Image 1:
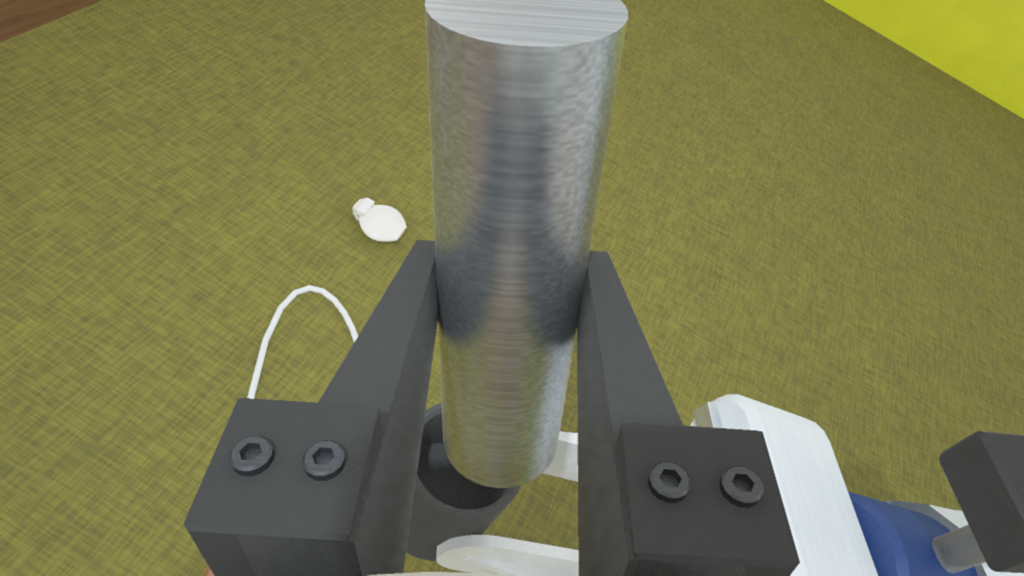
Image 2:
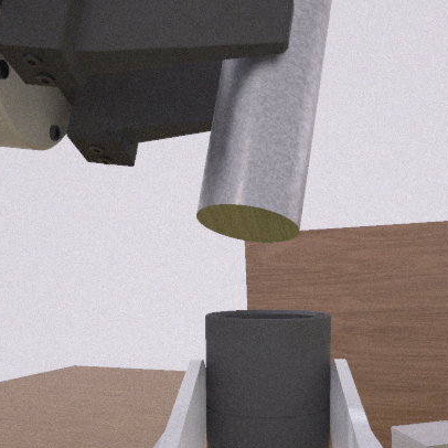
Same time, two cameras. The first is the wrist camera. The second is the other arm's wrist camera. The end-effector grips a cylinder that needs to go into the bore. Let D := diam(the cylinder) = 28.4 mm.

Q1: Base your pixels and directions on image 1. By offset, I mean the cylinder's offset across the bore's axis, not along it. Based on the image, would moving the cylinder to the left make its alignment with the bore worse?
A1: No
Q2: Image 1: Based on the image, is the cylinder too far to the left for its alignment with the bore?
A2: No
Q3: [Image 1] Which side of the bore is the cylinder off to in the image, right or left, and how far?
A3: Right, 2 mm
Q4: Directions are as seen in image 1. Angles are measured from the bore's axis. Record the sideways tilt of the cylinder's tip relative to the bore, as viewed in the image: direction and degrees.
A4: Right, 16°
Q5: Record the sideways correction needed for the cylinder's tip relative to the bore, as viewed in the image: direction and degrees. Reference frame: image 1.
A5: Left, 16°
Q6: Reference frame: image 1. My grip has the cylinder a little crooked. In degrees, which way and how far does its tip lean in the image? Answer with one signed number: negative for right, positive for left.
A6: -16°
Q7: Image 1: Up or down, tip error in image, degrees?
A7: Down 8°
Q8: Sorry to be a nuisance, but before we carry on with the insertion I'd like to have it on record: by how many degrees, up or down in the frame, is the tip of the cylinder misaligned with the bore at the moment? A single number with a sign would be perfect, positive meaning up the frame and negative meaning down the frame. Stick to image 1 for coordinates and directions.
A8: -8°
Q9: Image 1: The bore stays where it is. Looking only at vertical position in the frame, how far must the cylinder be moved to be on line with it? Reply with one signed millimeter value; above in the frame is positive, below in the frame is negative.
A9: +5 mm
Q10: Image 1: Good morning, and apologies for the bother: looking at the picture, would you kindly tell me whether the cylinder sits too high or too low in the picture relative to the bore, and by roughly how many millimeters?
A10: Too low, by 5 mm
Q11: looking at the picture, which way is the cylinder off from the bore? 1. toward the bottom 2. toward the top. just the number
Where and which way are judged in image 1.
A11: 1
